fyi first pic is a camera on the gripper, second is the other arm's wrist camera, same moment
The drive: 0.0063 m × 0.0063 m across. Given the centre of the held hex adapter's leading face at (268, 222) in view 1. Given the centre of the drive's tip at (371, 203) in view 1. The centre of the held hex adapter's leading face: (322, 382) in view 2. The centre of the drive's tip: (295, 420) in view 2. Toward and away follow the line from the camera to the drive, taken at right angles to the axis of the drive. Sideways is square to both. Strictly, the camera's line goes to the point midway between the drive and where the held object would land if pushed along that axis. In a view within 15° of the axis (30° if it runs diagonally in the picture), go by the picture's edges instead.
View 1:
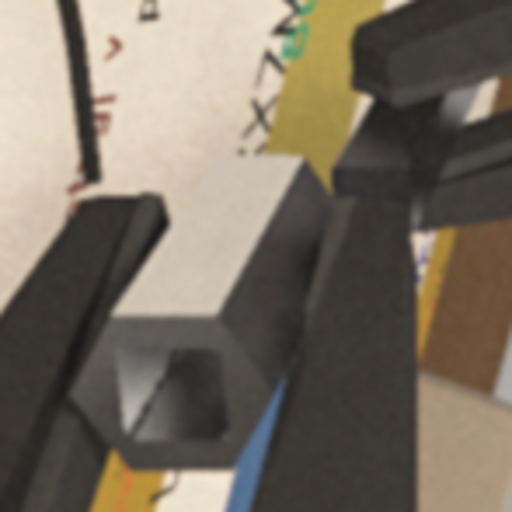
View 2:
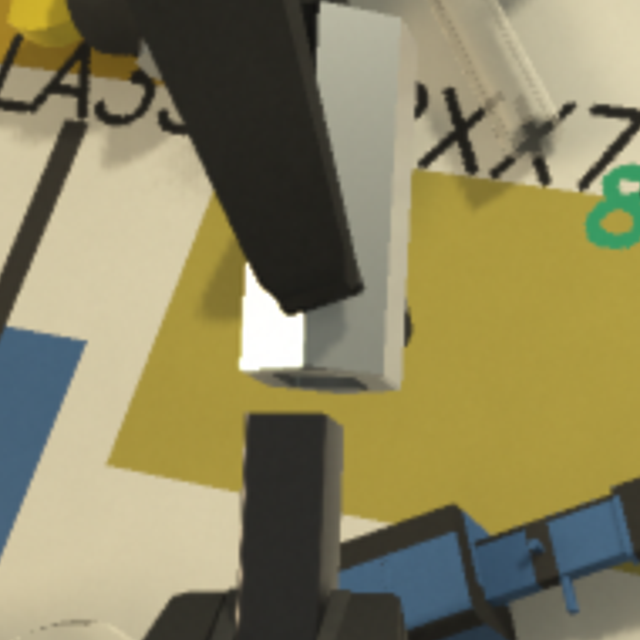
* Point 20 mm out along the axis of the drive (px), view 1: (314, 312)
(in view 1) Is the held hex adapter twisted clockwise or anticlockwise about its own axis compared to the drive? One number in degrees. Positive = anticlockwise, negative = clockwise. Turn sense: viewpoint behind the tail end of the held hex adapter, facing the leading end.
0.0
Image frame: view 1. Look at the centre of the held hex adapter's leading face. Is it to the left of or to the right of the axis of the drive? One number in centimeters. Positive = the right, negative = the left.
-0.63
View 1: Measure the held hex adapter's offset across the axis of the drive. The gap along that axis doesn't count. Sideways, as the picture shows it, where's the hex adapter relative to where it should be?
Too far left
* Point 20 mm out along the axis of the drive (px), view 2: (305, 173)
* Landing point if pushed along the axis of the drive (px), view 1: (282, 199)
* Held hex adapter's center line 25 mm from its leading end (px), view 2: (337, 84)
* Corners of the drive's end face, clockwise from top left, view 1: (329, 166), (408, 168), (413, 239), (335, 237)
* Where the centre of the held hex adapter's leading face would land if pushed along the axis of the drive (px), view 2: (320, 437)
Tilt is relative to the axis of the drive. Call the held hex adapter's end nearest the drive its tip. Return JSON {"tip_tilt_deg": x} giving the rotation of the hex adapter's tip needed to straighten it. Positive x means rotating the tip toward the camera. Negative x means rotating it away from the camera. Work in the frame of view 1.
{"tip_tilt_deg": 2.6}
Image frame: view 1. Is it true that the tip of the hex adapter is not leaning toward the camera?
Yes
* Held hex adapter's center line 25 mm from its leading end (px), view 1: (190, 362)
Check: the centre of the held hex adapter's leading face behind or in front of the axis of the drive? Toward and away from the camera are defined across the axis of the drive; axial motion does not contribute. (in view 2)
Behind
